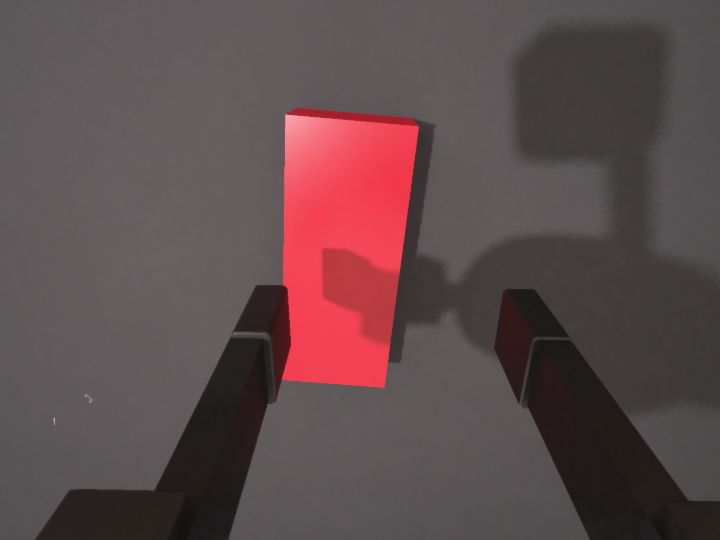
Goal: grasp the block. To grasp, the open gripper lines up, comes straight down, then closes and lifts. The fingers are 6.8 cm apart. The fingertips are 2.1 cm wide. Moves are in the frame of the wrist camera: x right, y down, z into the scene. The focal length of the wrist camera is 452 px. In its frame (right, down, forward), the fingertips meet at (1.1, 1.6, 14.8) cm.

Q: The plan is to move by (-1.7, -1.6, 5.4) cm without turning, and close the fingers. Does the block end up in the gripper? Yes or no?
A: Yes

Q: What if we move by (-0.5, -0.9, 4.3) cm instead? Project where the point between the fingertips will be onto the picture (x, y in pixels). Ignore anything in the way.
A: (375, 286)

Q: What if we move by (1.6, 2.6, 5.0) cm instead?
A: (421, 364)

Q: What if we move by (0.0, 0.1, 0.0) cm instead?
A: (393, 321)

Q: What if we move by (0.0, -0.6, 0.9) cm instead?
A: (391, 298)

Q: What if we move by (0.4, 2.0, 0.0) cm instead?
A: (404, 380)

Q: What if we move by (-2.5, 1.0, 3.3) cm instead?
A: (325, 335)

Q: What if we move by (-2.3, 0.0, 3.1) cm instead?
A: (328, 310)
